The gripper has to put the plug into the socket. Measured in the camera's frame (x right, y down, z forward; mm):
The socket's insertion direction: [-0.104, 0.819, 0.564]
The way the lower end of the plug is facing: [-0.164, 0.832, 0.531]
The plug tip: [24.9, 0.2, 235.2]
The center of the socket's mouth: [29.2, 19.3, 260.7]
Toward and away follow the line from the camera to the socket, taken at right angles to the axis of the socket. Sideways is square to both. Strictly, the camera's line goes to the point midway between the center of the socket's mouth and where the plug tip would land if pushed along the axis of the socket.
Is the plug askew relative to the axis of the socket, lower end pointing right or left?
left
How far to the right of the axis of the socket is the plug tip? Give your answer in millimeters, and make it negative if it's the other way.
-5.1
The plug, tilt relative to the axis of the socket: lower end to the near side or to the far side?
near side
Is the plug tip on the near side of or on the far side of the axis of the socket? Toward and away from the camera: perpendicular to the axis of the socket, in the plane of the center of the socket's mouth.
near side
